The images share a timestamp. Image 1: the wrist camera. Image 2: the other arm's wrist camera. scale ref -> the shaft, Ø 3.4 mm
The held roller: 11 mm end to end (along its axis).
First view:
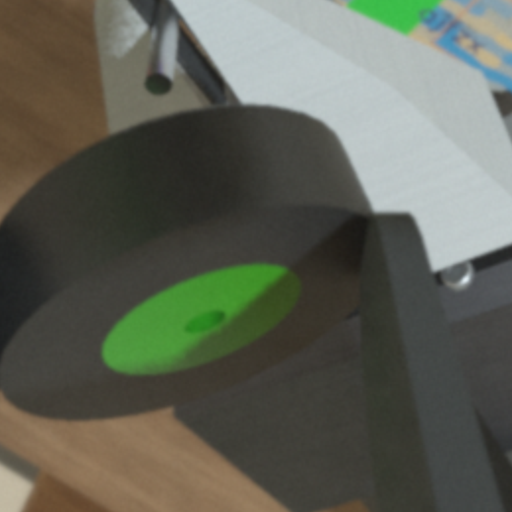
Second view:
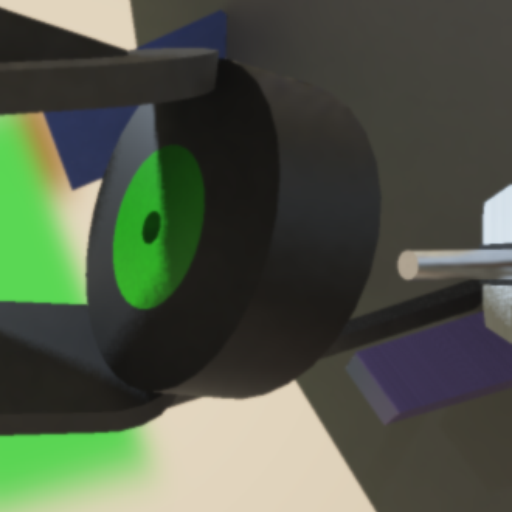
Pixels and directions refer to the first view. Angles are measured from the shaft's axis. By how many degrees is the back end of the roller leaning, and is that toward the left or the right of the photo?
20°, toward the right.

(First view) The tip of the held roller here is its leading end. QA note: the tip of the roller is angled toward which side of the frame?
Left

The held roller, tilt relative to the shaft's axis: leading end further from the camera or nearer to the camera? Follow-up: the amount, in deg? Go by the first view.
nearer, 13 deg

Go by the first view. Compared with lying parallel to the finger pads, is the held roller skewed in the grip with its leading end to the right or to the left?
left

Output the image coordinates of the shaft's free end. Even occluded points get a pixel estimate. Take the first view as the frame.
[158, 84]

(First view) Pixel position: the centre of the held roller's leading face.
[174, 215]

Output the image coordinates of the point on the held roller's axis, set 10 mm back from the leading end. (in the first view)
[202, 314]

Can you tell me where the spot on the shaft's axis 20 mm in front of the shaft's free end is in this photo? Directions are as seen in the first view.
[140, 214]

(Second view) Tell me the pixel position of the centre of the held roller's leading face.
[231, 242]

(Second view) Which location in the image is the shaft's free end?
[407, 265]

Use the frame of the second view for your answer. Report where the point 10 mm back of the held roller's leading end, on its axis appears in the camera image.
[156, 228]

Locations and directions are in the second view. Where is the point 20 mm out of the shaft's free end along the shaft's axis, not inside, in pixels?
[225, 266]

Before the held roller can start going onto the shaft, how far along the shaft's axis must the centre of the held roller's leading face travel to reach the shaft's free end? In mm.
20 mm

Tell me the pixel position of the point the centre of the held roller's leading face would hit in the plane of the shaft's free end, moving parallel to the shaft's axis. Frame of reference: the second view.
[418, 240]

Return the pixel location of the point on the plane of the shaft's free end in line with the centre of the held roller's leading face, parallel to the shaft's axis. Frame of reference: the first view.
[186, 85]

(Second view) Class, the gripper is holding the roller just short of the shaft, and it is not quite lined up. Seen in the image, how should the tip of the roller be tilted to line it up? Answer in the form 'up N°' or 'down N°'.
up 9°

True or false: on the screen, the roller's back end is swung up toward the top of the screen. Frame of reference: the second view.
True
